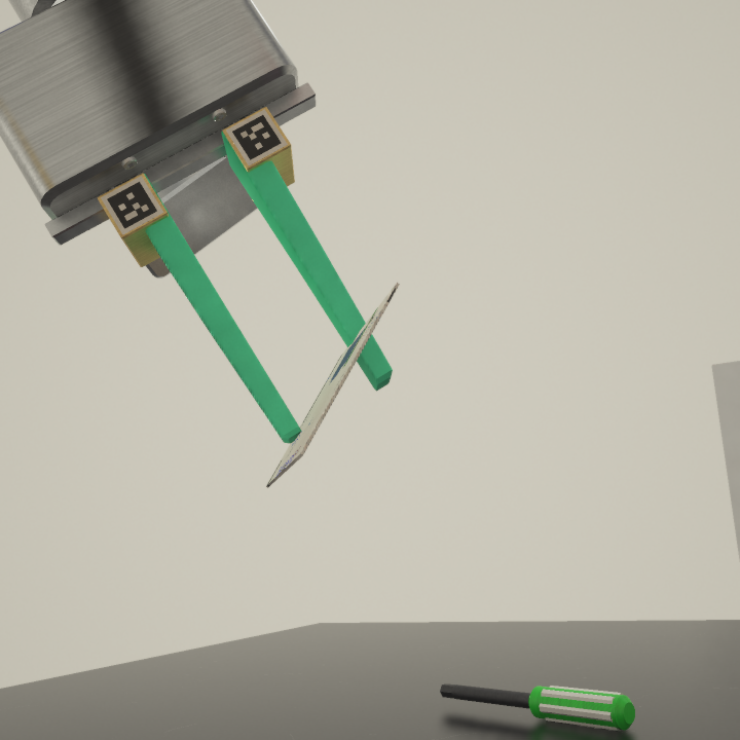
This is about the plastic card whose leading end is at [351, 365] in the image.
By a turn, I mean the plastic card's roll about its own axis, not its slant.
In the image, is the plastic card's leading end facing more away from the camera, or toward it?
toward
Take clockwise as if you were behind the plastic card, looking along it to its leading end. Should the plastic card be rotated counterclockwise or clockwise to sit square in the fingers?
counterclockwise
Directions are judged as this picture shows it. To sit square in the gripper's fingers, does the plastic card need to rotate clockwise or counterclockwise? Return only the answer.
clockwise
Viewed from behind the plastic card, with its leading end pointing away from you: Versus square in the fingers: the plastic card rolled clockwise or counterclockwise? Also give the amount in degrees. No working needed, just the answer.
29 degrees clockwise
